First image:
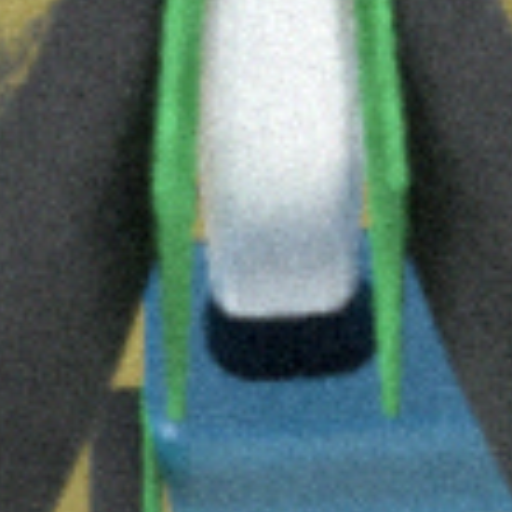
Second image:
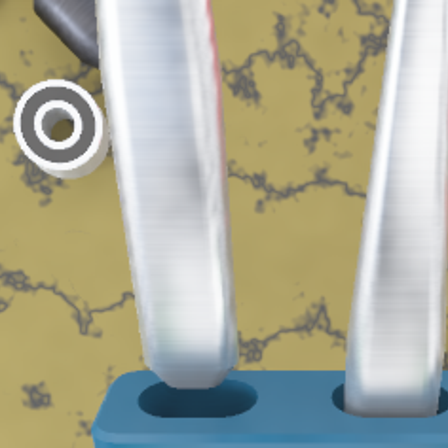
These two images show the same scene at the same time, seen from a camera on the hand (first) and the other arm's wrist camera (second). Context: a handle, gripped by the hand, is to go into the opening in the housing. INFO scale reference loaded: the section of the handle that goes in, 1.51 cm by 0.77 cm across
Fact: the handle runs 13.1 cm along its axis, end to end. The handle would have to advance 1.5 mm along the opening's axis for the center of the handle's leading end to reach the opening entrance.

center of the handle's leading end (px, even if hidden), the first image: (284, 291)
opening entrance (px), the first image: (294, 322)
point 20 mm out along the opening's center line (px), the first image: (293, 249)
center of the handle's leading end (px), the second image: (194, 380)
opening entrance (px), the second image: (198, 397)
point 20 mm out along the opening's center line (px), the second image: (185, 279)
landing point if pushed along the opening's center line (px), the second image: (195, 388)
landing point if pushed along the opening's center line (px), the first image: (284, 296)
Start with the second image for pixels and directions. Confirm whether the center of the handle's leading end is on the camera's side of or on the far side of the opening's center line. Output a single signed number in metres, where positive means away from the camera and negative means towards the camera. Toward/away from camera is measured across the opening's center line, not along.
0.0029
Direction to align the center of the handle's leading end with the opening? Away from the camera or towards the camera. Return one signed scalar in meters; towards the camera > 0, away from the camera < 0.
0.0029
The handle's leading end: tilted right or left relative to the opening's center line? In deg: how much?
0°
